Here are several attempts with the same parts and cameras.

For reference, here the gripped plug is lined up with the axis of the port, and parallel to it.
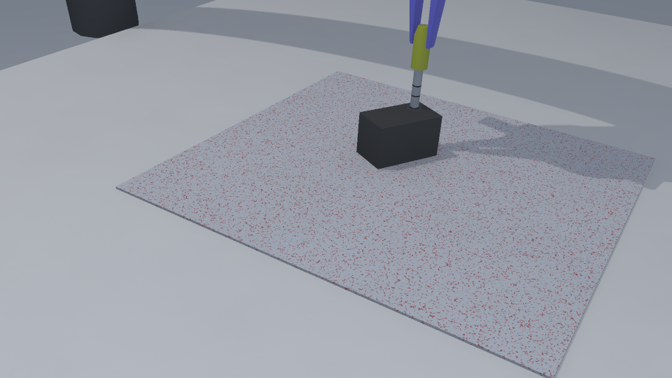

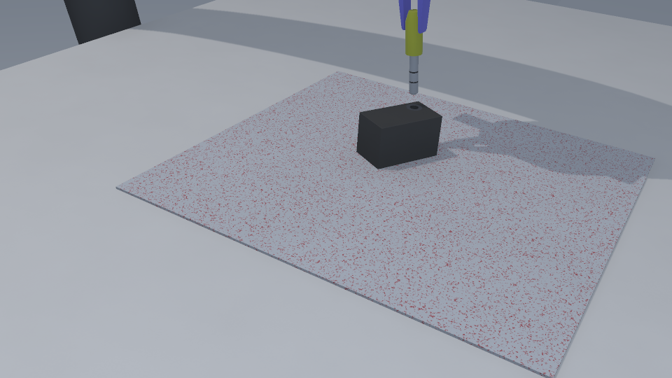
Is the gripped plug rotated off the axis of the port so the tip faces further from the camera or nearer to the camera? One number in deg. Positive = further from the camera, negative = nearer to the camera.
1

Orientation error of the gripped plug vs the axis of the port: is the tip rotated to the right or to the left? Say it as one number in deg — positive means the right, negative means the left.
6

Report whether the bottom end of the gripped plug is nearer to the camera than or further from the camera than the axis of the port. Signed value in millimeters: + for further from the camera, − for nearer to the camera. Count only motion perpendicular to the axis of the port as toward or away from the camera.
2.8
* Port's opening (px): x=414, y=107

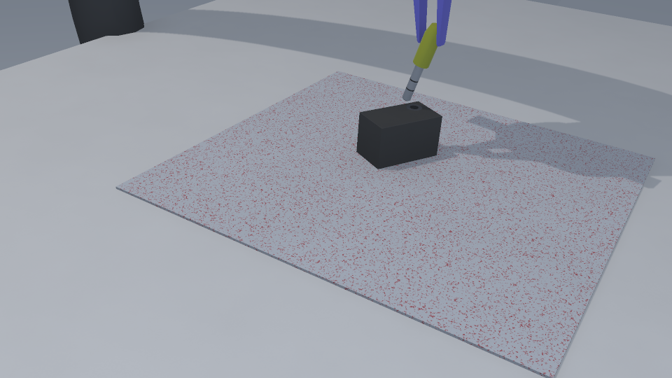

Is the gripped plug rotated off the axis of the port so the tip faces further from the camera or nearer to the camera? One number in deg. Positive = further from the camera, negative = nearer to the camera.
7

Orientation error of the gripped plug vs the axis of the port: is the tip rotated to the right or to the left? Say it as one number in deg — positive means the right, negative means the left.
-15

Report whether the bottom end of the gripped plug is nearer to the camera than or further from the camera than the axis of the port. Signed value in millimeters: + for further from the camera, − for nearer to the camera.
0.9
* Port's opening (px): x=414, y=107

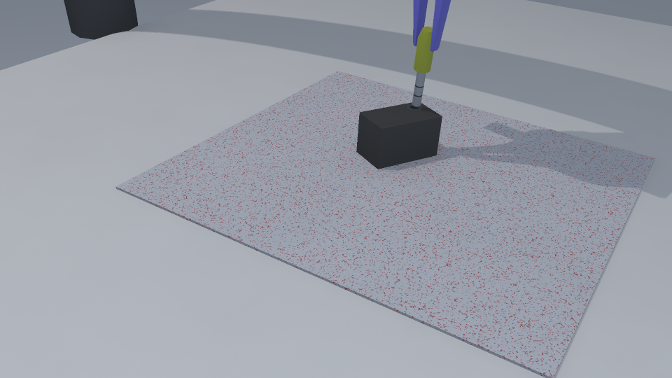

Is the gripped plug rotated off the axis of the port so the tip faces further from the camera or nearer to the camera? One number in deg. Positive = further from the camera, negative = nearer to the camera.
10

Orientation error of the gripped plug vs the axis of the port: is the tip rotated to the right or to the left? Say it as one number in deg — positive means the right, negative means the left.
-2

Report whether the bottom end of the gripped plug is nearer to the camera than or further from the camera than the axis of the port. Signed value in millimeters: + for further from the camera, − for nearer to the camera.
-0.6
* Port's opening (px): x=414, y=107

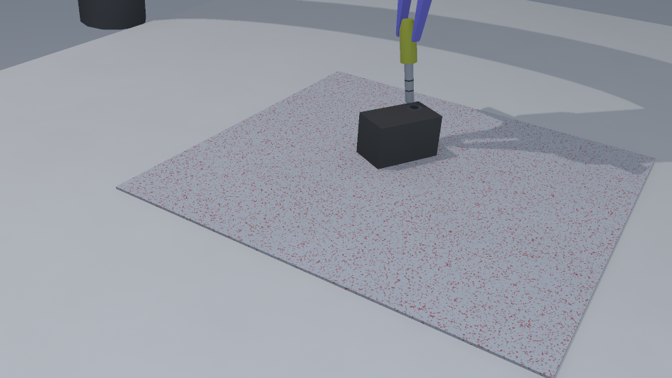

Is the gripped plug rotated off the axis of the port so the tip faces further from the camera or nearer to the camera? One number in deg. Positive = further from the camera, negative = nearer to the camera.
-4

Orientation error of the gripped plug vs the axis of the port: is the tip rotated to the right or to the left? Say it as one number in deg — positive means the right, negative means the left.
8

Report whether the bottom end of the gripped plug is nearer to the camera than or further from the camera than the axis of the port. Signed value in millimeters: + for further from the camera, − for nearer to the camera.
2.7
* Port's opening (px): x=414, y=107

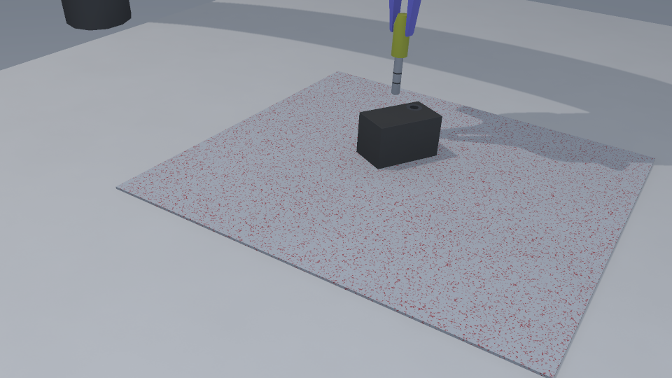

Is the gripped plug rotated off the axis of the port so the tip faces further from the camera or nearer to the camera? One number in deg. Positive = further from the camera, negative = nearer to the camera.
1

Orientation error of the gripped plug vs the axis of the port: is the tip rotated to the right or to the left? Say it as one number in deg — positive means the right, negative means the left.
0

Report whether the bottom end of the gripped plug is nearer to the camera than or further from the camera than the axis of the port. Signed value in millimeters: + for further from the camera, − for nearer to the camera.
17.2
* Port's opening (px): x=414, y=107
